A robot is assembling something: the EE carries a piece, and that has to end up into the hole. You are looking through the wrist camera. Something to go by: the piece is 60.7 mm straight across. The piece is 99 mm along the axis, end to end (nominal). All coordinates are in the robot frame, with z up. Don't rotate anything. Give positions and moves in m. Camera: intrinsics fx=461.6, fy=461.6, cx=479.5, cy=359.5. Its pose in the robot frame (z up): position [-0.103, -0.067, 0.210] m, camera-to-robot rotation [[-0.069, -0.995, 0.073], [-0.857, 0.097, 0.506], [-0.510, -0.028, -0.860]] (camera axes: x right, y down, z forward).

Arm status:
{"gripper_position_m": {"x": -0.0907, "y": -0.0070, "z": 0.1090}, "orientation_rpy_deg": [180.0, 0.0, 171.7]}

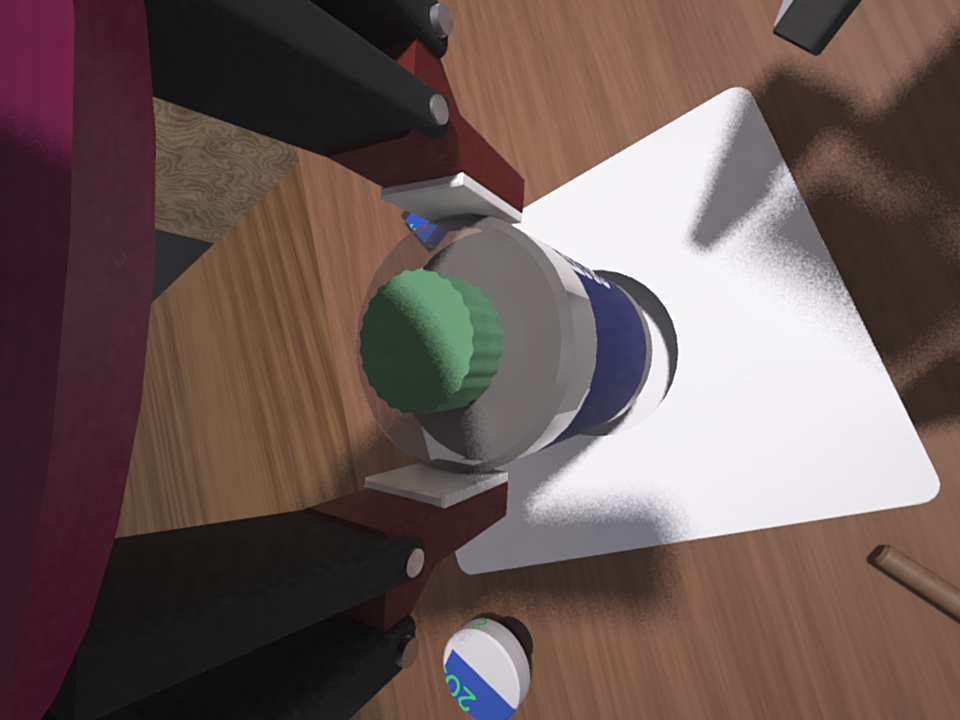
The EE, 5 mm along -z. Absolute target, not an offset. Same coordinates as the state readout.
{"x": -0.0907, "y": -0.0070, "z": 0.1040}
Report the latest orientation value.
[180.0, 0.0, 171.7]
